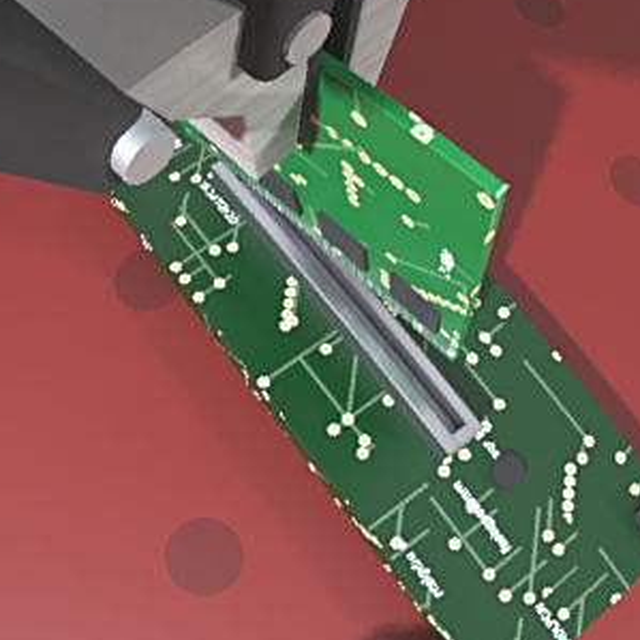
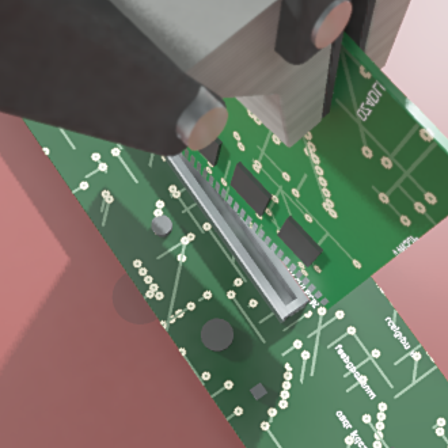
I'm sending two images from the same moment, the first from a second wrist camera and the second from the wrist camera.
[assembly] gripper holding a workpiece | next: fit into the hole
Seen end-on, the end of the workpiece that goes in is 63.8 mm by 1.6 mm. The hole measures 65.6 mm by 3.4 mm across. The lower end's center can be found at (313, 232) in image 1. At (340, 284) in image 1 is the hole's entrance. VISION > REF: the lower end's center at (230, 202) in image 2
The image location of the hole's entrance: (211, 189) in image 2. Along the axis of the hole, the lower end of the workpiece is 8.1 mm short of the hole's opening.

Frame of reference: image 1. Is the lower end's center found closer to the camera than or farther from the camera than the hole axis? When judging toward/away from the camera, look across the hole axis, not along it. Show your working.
Image 1: lower end at (313, 232), hole at (340, 284)
Image 2: lower end at (230, 202), hole at (211, 189)
Let g be the gap along the axis, d the offset away from image 1's camera, and s the offset to the right in image 1
s ≈ -5.5 mm
In image 1 it looks 8.0 mm out along the axis: 0.43 g + 0.9 d + 0.04 s = 8.0
In image 2 it looks -3.2 mm out along the axis: 0.36 g - 0.9 d + 0.25 s = -3.2
Solving: g = 8.1 mm, d = 5.3 mm
Answer: farther

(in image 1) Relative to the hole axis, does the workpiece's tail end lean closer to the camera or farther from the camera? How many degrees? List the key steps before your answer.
Lower end at (313, 232)
20 mm back along its center line: (296, 179)
If it were straight, that would be at (316, 166)
The difference has a component of 13.3 px closer to the camera
At about 5.67 px/mm, that's 13.3 / 5.67 = 2.3 mm
Its tail end leans asin(2.3 / 20) = 7° that way, so its lower end points farther from the camera
Answer: closer, 7 deg

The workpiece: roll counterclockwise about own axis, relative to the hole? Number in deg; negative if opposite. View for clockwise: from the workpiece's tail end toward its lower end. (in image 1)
8

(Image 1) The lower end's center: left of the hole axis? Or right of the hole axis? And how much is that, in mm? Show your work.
Lower end at (313, 232), hole at (340, 284)
Gap along the axis ≈ 8.1 mm
Pushed straight in, it lands at (312, 255)
Its miss has a component of 30.9 px left
Scale that way ≈ 5.61 px/mm
Offset = 30.9 / 5.61 = 5.5 mm
Answer: left, 5.5 mm

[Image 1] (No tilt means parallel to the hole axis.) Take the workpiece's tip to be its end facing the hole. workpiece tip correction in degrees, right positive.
-8
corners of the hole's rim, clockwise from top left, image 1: (226, 166), (241, 157), (467, 424), (451, 436)
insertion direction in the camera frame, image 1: [0.07, 0.30, 0.95]
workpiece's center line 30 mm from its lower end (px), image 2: (256, 126)
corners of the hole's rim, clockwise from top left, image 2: (129, 85), (141, 78), (297, 298), (285, 306)
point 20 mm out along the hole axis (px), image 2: (206, 153)
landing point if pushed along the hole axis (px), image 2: (231, 214)

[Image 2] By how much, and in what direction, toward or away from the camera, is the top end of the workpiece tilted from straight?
5° away from the camera
